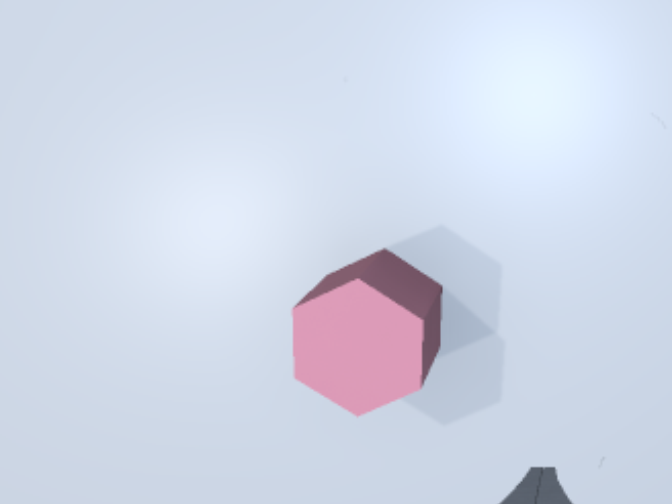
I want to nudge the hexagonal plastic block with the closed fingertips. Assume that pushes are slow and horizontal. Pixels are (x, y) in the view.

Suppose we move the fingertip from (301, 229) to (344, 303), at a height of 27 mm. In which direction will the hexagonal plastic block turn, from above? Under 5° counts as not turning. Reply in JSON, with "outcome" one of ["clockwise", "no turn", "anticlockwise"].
{"outcome": "no turn"}
